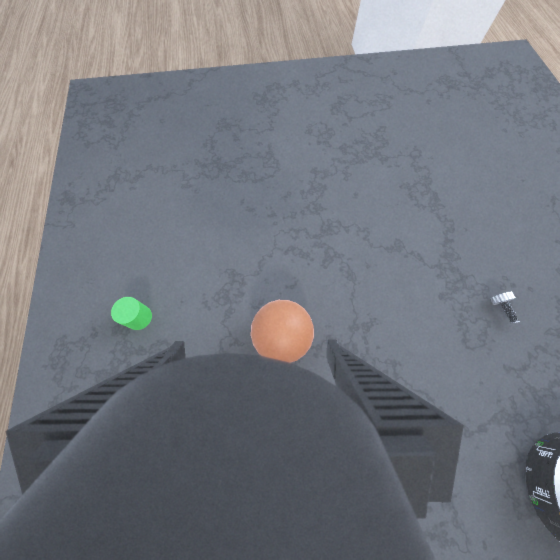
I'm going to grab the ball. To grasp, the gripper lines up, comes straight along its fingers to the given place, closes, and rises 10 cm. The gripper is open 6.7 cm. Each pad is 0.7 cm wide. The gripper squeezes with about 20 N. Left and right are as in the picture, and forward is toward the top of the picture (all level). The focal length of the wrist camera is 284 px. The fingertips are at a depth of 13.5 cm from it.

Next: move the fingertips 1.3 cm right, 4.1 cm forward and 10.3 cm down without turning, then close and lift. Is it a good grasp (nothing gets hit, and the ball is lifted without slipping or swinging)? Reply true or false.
true

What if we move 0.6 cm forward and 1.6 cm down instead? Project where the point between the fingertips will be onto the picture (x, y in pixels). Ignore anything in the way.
(258, 341)

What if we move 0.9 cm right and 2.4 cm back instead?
(274, 403)

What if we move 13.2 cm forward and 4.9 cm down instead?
(265, 190)

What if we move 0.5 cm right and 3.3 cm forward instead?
(268, 285)

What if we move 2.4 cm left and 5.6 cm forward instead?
(214, 245)

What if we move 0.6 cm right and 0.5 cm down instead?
(268, 350)

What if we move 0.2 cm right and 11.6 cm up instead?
(188, 177)

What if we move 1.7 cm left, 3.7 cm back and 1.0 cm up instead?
(207, 440)
